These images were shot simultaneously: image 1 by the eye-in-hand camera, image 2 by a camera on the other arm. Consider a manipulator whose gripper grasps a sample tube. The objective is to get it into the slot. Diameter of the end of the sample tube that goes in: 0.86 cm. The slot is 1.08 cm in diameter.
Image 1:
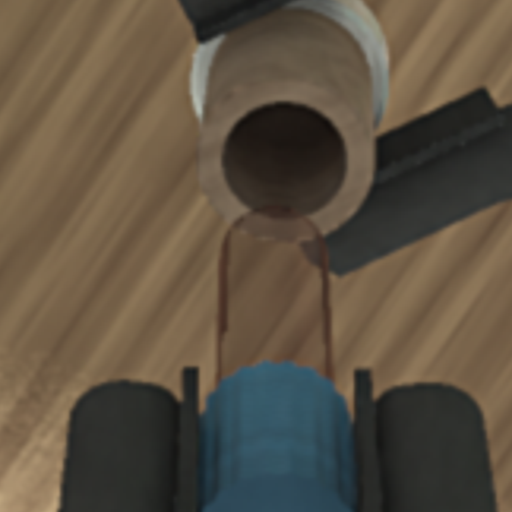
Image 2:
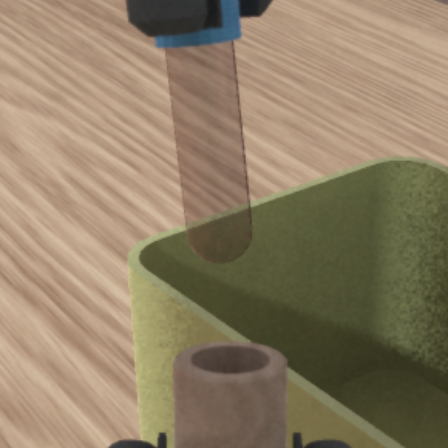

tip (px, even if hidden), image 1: (273, 234)
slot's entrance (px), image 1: (284, 161)
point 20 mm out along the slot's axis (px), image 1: (278, 251)
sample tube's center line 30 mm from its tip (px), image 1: (275, 438)
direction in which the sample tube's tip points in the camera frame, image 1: [0.01, -0.42, 0.91]
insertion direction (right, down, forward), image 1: [0.05, -0.32, 0.95]
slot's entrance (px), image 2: (230, 359)
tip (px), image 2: (223, 261)
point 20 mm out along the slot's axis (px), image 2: (230, 213)
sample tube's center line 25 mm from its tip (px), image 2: (201, 69)
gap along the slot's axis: 0.0132 m
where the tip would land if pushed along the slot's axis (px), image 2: (222, 356)
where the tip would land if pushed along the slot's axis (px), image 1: (277, 176)

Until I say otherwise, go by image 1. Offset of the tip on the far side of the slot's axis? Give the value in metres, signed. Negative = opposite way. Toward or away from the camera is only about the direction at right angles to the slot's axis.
+0.0014

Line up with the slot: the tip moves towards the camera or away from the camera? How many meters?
towards, 0.0014 m

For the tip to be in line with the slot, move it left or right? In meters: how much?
right, 0.0005 m

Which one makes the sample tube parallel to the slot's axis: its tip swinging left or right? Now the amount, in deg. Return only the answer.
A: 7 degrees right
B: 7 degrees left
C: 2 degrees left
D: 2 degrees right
D

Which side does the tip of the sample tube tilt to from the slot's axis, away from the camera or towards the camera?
towards

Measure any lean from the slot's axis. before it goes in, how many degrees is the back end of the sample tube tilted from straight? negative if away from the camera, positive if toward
-6°
